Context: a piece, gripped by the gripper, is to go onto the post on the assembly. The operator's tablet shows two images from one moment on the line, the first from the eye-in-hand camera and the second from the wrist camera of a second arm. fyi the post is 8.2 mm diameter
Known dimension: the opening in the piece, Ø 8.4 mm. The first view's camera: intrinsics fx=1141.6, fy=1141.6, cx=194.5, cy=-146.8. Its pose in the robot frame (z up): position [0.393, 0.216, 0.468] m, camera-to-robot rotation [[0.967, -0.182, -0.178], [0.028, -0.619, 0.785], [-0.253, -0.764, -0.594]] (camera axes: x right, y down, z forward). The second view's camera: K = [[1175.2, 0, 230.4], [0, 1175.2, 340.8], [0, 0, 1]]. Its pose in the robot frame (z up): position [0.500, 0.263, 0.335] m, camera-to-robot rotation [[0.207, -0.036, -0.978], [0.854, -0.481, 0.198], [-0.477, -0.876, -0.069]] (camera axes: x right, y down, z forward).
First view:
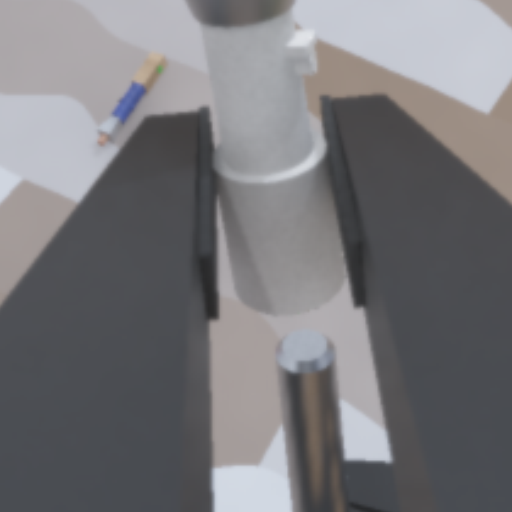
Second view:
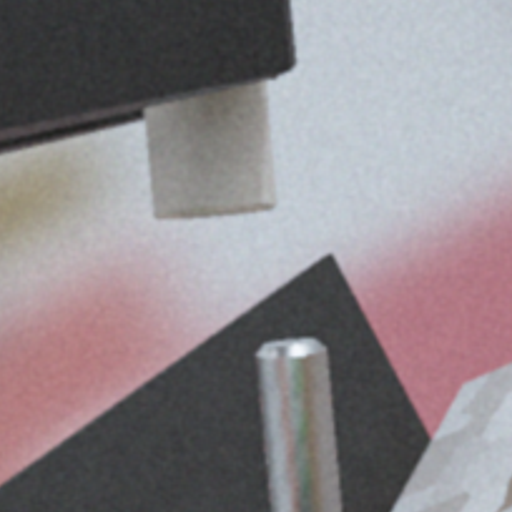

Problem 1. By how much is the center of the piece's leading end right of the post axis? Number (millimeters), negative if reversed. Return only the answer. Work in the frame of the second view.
-7.0

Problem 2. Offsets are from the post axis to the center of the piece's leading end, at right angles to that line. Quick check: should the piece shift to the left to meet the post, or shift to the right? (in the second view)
It should shift to the right.

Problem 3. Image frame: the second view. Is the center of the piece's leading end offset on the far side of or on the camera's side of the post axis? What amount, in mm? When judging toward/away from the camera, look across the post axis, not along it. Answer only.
1.3 mm to the camera's side

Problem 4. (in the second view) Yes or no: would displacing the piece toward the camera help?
No

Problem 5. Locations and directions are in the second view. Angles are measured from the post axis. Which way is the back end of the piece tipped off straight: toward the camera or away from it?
The back end is tipped away from the camera.

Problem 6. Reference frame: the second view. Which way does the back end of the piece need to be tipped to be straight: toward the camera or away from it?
The back end needs to be tipped toward the camera.

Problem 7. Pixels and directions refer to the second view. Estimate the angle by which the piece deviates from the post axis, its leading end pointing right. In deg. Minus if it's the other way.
-1

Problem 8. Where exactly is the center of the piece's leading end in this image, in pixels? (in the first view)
(290, 280)

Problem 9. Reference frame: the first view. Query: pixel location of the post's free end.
(304, 345)

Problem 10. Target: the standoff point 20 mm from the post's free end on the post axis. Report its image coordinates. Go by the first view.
(292, 216)

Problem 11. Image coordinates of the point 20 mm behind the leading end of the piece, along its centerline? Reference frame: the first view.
(266, 137)

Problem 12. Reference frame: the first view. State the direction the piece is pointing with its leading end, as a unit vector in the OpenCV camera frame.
[0.16, 0.96, 0.24]

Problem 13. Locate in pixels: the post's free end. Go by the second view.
(290, 343)

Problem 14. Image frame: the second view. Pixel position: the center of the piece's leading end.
(215, 213)

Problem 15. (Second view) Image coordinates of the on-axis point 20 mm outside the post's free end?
(273, 169)

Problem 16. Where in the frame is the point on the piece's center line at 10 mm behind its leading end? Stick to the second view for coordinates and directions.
(207, 125)

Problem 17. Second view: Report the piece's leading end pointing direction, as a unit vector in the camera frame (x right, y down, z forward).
[0.09, 1.00, 0.04]

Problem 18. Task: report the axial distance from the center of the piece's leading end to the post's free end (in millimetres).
15.7

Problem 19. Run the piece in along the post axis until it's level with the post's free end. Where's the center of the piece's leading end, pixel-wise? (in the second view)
(229, 350)

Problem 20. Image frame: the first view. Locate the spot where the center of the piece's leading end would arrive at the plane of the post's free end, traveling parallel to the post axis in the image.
(300, 383)

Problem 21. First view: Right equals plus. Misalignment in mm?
-1.1 mm

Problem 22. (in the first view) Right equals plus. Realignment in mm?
1.1 mm
